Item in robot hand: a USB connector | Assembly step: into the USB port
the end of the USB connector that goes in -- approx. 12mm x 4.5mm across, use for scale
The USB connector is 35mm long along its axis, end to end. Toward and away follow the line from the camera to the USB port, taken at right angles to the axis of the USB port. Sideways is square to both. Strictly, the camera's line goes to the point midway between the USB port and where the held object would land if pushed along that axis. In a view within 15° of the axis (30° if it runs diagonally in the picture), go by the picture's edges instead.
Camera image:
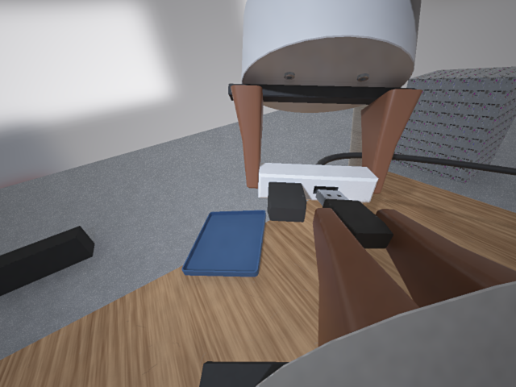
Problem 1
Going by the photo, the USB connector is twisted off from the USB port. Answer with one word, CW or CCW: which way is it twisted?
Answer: CW

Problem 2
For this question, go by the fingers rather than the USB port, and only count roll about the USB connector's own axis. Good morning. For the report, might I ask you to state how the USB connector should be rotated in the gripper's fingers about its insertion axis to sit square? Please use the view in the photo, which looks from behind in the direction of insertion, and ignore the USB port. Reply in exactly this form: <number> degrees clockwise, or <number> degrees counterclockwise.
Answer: 7 degrees counterclockwise

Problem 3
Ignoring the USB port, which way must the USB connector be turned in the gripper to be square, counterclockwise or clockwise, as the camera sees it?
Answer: It must be turned counterclockwise in the gripper.

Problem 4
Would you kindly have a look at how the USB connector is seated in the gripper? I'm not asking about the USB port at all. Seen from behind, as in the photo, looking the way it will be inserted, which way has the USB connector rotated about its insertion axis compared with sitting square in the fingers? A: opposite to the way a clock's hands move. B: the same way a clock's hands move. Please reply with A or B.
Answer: B

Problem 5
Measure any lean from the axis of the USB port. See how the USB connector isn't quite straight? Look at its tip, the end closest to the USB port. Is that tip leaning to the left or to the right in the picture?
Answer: Left

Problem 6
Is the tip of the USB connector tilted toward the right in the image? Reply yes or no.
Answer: no

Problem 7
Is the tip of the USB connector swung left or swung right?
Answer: It's swung left.
